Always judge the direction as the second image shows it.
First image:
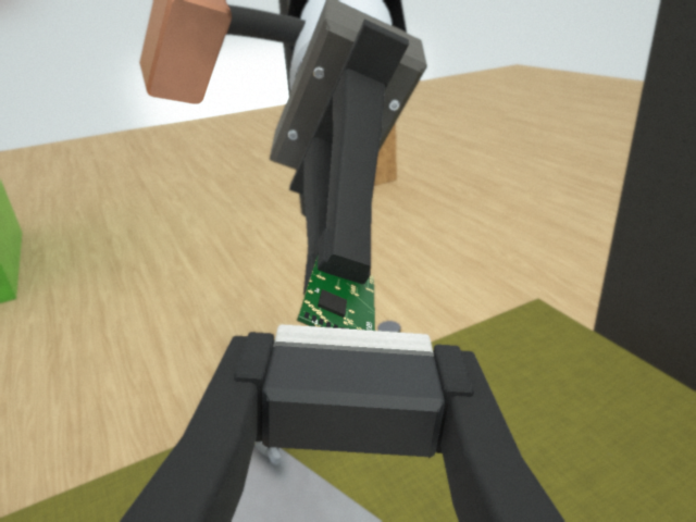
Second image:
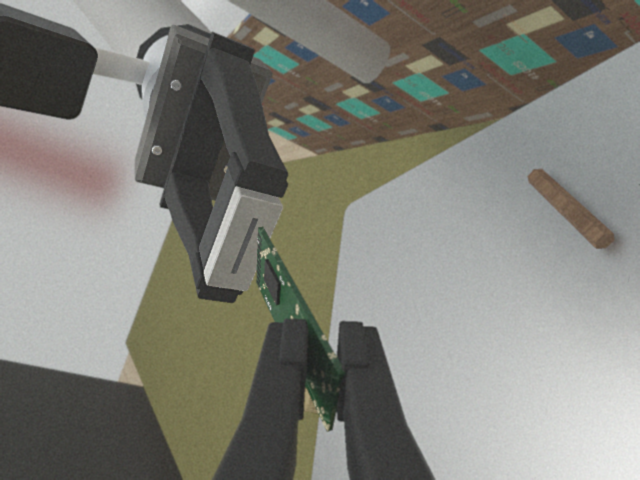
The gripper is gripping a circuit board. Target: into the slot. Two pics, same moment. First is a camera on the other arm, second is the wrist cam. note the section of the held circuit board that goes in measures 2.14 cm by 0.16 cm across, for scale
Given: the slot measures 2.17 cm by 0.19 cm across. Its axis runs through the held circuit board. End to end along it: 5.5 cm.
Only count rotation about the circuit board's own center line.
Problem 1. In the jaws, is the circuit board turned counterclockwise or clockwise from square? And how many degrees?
clockwise, 3°
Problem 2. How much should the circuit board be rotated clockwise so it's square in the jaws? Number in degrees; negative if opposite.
-3
